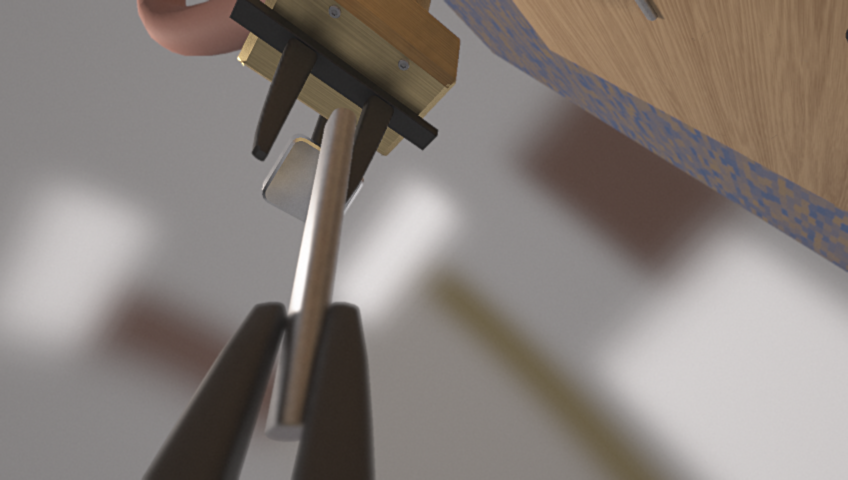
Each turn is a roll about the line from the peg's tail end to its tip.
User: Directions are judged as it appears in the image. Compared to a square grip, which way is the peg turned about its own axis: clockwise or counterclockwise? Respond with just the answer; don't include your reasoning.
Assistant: clockwise
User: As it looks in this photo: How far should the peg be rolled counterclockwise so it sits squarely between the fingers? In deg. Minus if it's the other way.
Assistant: 32
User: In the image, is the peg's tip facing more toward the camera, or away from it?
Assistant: away
